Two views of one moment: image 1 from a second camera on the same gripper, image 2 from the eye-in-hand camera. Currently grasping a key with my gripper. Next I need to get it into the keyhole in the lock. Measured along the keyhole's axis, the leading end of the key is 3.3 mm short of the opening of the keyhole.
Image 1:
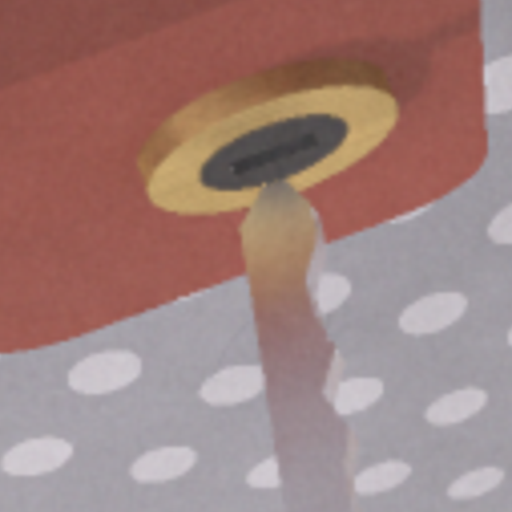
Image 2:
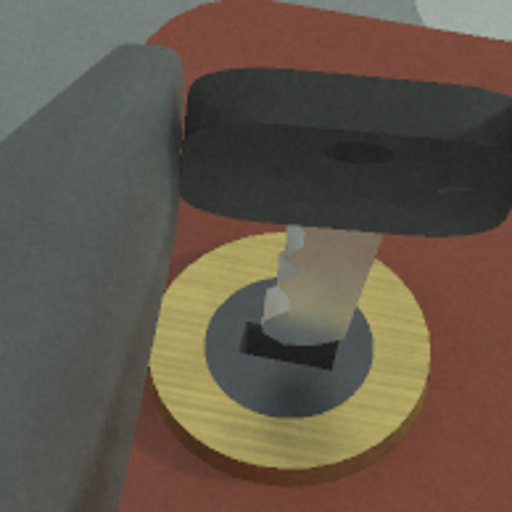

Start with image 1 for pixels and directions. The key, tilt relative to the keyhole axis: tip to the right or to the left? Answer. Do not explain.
Right
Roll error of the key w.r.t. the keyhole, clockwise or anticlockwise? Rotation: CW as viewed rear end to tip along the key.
Anticlockwise
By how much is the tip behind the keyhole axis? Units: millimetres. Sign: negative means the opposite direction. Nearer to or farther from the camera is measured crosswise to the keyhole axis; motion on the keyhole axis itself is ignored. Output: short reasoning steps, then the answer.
Image 1: tip at (278, 191), keyhole at (274, 153)
Image 2: tip at (296, 330), keyhole at (289, 346)
Let g be the gap along the axis, d the offset away from image 1's camera, and s the offset to the right in image 1
s ≈ -0.7 mm
In image 1 it looks 2.8 mm out along the axis: 0.94 g + 0.35 d = 2.8
In image 2 it looks 1.2 mm out along the axis: 0.56 g + 0.81 d + 0.17 s = 1.2
Solving: g = 3.2 mm, d = -0.6 mm
Answer: -0.6
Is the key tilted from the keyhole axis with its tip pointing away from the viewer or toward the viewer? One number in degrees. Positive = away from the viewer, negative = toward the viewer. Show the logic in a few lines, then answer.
If it were straight, the key would be seen about 71° from end-on
It's seen about 51° from end-on
Its rear end leans 71 - 51 = 20° toward the viewer, so its tip points away from the viewer
Answer: 20
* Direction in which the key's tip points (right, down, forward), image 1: [-0.16, -0.85, 0.51]
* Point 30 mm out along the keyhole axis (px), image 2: (296, 82)
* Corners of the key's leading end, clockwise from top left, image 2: (284, 313), (311, 316), (309, 346), (282, 343)
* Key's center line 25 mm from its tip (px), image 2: (325, 236)
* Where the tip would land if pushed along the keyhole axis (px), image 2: (296, 355)
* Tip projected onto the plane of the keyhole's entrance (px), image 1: (264, 153)
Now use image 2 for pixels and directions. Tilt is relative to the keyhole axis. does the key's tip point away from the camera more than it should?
yes
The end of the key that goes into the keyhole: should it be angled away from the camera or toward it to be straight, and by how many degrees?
Toward the camera, 21°
